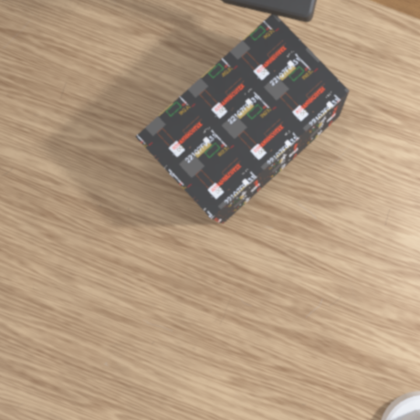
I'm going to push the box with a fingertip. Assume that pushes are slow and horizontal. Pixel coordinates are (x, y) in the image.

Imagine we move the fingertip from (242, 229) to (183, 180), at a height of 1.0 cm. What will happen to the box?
It slides, and turns clockwise by about 30° (seen from above).
